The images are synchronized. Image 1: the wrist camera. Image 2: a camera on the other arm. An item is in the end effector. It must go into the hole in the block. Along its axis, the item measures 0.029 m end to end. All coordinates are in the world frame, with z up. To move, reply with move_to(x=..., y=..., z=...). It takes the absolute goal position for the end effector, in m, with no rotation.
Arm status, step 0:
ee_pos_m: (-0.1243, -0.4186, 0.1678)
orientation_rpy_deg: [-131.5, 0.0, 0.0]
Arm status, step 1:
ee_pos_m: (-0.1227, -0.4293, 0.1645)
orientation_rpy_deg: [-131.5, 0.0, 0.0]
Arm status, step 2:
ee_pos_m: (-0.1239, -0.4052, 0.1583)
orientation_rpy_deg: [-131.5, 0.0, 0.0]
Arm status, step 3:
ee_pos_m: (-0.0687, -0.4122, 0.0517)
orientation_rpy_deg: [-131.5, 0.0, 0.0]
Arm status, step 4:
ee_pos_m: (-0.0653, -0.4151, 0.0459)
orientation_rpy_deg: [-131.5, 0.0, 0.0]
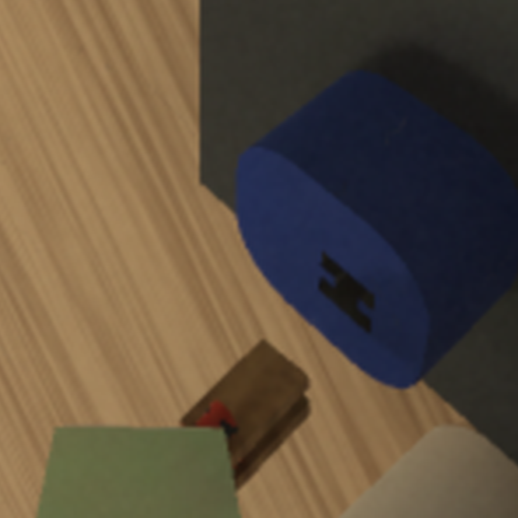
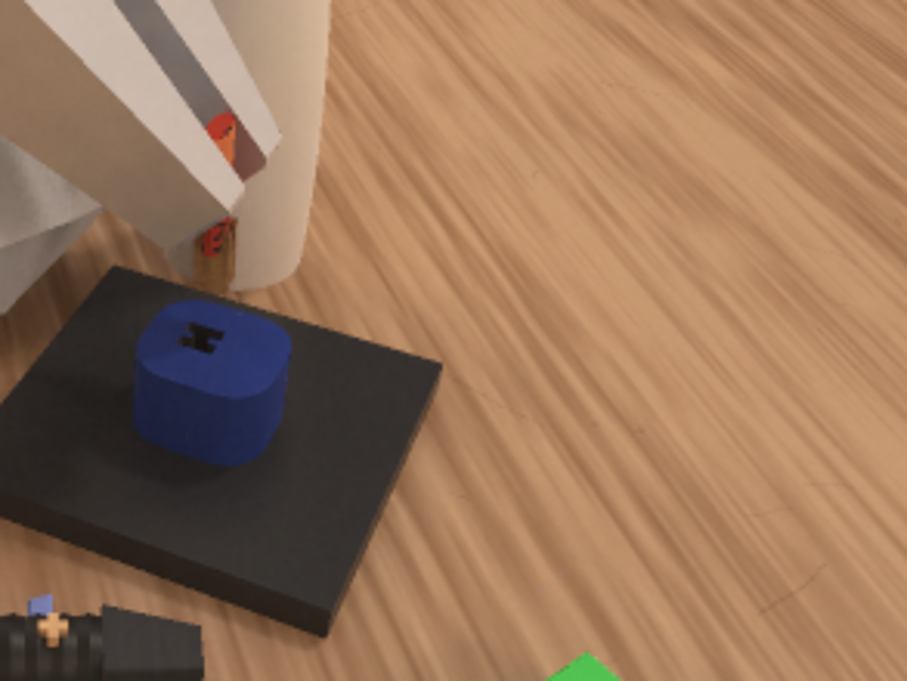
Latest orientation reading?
[-131.5, 0.0, 0.0]

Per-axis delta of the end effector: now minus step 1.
(0.0574, 0.0142, -0.1186)
